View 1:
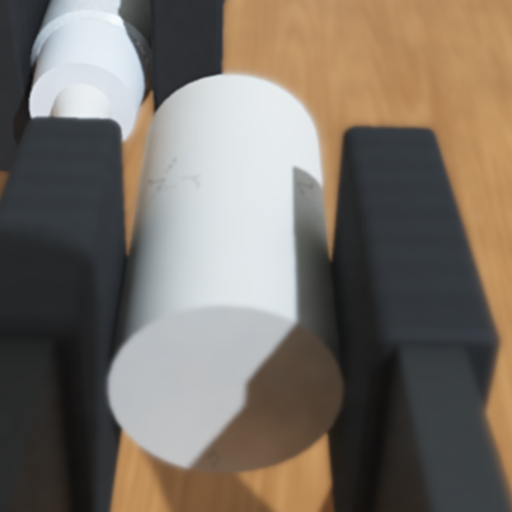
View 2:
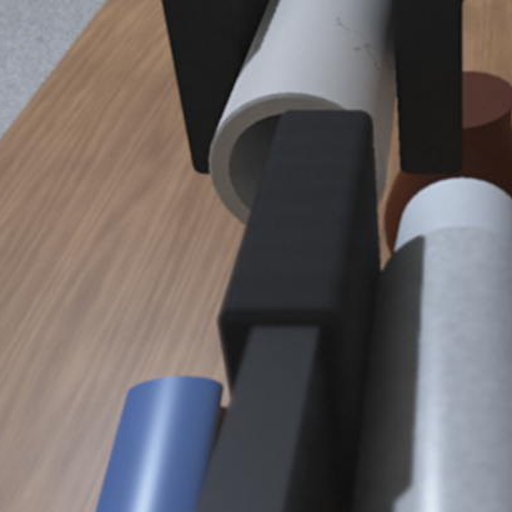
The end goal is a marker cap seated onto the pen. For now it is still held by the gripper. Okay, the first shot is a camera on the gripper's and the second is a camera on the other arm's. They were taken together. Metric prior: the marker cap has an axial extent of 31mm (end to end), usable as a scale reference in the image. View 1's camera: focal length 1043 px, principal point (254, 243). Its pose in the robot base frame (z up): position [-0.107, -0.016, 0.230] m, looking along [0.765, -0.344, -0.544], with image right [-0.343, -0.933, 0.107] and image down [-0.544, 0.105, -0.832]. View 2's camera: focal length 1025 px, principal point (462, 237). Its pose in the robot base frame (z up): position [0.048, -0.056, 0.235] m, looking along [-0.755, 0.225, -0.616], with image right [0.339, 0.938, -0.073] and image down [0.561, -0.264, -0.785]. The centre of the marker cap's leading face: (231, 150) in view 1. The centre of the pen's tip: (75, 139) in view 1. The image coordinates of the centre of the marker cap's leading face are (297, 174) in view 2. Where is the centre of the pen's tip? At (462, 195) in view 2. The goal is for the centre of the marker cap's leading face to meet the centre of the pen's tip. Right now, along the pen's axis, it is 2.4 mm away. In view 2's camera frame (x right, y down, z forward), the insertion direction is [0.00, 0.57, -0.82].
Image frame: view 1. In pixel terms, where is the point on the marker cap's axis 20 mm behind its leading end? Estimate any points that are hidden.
(228, 289)
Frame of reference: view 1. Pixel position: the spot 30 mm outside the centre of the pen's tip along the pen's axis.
(18, 360)
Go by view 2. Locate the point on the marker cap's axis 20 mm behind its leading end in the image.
(322, 75)
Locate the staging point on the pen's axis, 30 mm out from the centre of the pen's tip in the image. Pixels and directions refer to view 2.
(462, 52)
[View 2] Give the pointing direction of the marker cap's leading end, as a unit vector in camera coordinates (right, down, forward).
[0.00, 0.57, -0.82]
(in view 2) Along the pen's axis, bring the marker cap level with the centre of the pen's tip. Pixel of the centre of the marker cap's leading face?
(293, 188)
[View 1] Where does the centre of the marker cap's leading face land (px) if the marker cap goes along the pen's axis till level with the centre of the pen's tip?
(232, 137)
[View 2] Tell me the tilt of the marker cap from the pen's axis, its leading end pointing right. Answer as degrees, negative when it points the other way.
0
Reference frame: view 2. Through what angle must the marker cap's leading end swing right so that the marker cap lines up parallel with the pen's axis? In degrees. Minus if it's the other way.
0
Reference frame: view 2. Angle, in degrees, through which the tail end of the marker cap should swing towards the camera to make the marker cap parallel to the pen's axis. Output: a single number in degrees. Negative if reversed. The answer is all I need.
0
